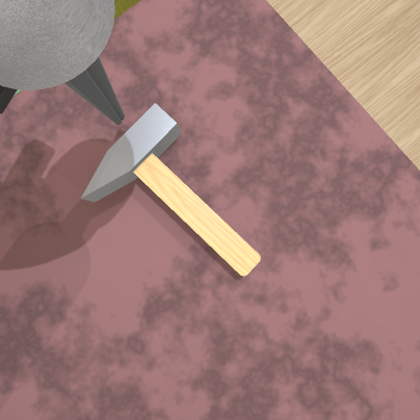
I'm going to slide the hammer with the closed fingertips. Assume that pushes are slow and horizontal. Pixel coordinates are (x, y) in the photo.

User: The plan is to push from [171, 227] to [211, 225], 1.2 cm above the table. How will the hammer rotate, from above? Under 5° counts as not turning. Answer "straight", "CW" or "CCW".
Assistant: CCW
